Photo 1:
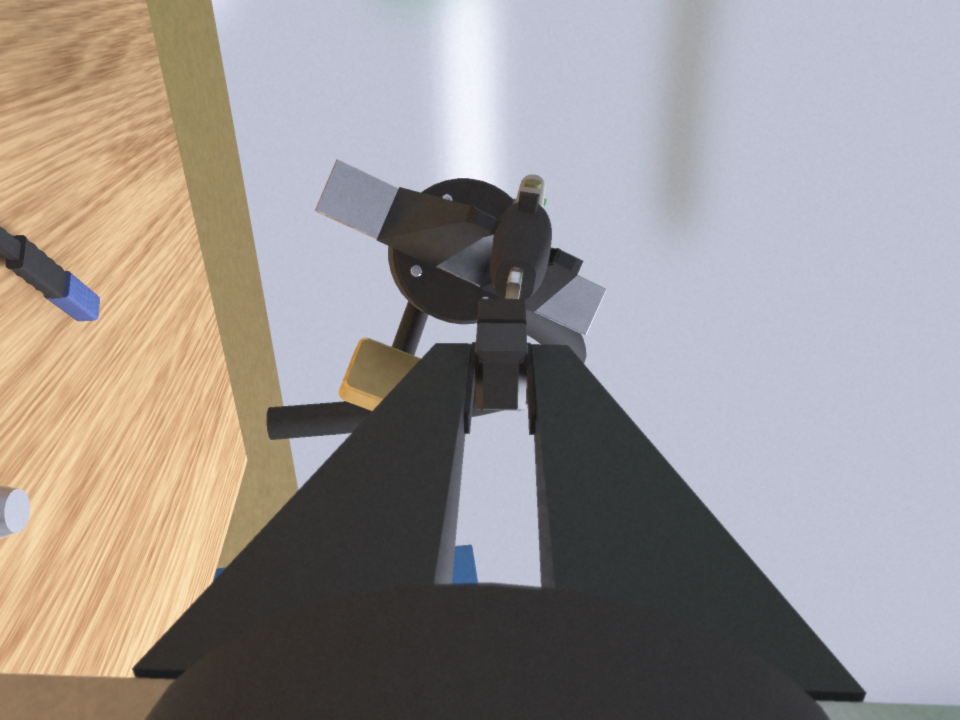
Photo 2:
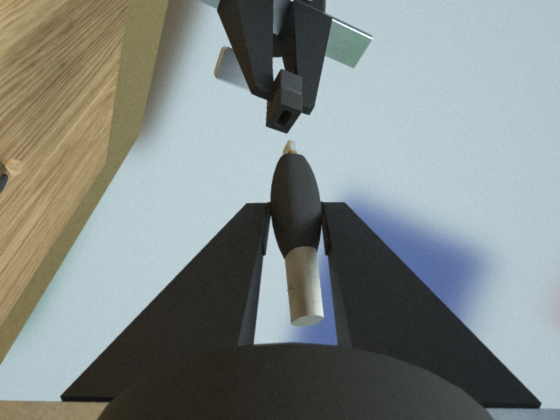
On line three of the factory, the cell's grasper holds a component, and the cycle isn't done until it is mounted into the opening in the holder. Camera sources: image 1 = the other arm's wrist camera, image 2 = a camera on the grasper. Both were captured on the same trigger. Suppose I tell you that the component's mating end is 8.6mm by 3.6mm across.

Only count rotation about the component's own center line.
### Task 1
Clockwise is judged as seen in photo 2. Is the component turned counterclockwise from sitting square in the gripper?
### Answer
no
